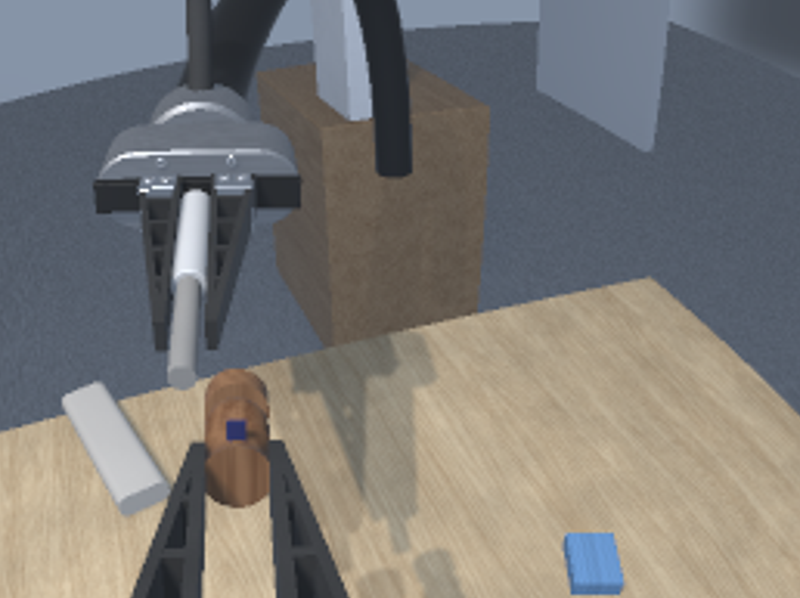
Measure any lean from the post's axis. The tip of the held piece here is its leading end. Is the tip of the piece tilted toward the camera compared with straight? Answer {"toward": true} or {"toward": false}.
{"toward": false}
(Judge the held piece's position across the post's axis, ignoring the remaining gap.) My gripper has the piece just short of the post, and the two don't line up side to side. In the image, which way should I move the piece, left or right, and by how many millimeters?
Left, 18 mm
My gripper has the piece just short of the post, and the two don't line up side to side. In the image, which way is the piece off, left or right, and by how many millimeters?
Right, 18 mm
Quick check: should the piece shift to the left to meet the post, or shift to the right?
It should shift to the left.
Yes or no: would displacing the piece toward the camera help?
Yes
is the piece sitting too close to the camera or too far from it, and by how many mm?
too far from the camera, 2 mm
